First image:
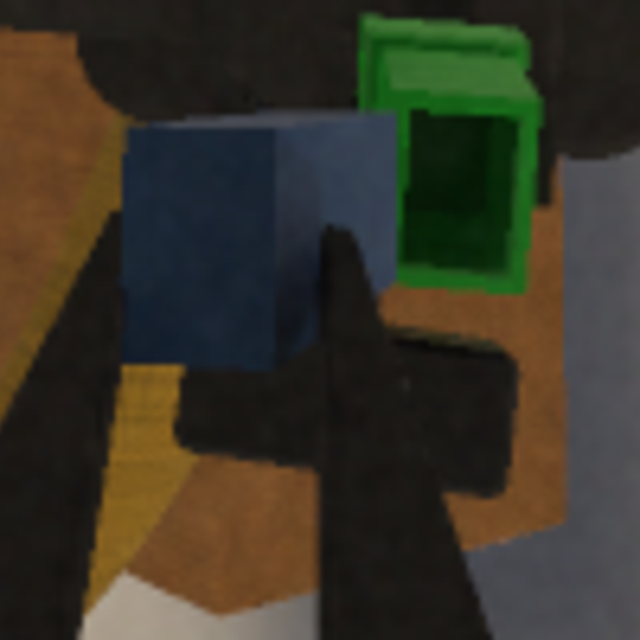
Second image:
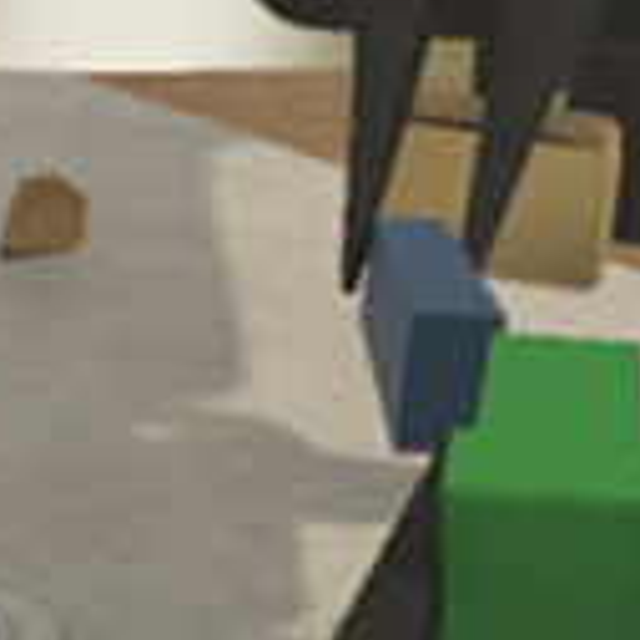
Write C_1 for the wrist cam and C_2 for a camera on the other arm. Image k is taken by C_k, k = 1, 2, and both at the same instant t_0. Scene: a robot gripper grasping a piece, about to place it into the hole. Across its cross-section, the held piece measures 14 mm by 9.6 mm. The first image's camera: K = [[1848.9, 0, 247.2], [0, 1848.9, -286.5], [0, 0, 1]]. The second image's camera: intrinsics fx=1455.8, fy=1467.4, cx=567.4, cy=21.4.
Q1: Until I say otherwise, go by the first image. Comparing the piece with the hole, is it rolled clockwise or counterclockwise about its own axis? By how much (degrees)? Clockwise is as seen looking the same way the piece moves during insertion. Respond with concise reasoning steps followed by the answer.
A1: Across its tip, its midline runs from [341, 279] to [342, 111]
Matched to the hole, that would run from [334, 278] to [349, 112]
So it's rolled about 5° counterclockwise
Final answer: 5 degrees counterclockwise
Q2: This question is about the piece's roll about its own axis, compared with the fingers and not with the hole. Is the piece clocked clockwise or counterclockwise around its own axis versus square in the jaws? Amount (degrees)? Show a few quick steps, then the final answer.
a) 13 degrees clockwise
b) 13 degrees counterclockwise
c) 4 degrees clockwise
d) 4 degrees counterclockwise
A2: Across its tip, its midline runs from [341, 279] to [342, 111]
Square in the fingers, that would run from [336, 278] to [347, 112]
So it's rolled about 4° counterclockwise
Final answer: d
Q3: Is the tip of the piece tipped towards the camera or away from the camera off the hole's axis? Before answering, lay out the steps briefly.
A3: Tip at [342, 194]
30 mm back along its center line: [267, 221]
If it were straight, that would be at [358, 312]
The difference has a component of 105.1 px towards the camera
At about 14.23 px/mm, that's 105.1 / 14.23 = 7.4 mm
Its tail end leans asin(7.4 / 30) = 14° that way, so its tip points away from the camera
Final answer: away
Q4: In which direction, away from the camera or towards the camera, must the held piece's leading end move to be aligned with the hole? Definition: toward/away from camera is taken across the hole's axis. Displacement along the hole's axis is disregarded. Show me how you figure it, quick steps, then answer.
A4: Tip at [342, 194], hole at [459, 192]
Gap along the axis ≈ 8.9 mm
Pushed straight in, it lands at [338, 168]
Its miss has a component of 52.8 px towards the camera
Scale that way ≈ 10.99 px/mm
Offset = 52.8 / 10.99 = 4.8 mm
Final answer: away
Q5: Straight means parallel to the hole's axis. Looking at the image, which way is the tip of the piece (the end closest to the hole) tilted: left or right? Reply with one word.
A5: right
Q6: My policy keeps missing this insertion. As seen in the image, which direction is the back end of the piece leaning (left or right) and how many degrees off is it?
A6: Left, 9 degrees
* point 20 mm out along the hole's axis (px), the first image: [484, 260]
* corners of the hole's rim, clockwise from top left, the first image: [411, 109], [519, 118], [507, 274], [399, 265]
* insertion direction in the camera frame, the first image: [0.01, -0.01, 1.00]
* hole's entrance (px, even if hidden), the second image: [562, 427]
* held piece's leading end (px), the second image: [451, 385]
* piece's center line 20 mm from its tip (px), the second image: [427, 330]
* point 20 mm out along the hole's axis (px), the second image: [569, 331]
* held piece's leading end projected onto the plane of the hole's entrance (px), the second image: [440, 432]
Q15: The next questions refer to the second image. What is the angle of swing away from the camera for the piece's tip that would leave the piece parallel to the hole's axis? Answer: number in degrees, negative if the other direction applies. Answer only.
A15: 12
